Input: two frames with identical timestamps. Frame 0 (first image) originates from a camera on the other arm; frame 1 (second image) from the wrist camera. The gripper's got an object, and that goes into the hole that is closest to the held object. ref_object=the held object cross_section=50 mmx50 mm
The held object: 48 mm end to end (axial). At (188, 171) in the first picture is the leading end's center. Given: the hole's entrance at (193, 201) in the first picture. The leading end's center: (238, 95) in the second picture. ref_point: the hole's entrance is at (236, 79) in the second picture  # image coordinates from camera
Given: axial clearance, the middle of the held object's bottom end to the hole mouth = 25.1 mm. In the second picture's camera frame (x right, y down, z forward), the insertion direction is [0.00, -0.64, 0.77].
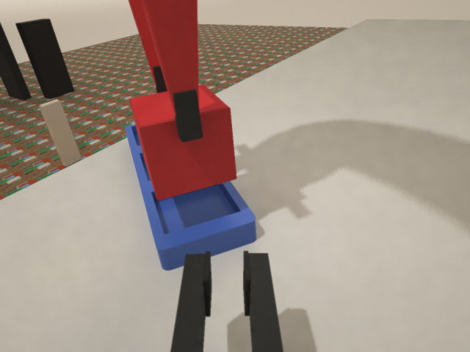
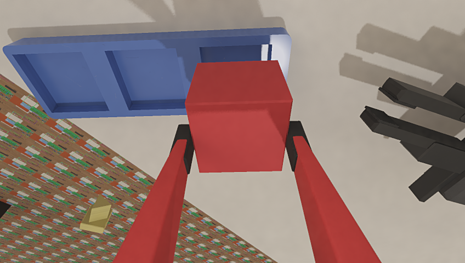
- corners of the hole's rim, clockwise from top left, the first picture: (151, 192), (216, 174), (241, 211), (164, 234)
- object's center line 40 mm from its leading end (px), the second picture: (239, 132)
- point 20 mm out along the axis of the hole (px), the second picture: (236, 92)
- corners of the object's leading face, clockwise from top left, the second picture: (199, 63), (276, 60), (270, 122), (207, 124)
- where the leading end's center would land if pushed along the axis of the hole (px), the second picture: (237, 79)
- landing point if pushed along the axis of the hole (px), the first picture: (193, 201)
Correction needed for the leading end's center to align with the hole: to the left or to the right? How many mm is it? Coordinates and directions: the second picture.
left, 0.9 mm
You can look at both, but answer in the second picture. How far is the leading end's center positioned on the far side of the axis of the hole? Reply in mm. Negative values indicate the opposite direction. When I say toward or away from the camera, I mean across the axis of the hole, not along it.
0.0
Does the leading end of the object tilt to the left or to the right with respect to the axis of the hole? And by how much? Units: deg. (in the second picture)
0°
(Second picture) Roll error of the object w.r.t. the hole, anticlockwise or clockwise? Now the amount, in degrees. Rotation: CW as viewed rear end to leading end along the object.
0°
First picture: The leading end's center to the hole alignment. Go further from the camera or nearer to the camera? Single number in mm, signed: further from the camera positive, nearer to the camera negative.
0.8
